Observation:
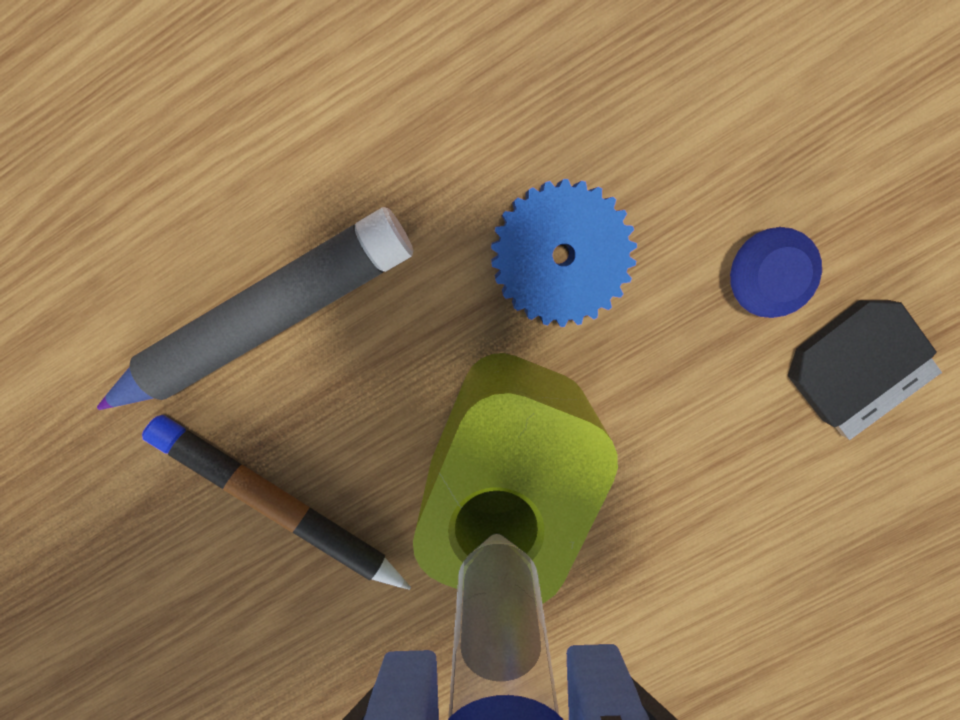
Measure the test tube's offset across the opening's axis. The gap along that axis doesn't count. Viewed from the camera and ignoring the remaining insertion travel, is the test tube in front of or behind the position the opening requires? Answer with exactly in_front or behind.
behind
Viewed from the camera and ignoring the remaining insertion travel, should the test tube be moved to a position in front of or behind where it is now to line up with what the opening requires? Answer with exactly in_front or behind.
in_front
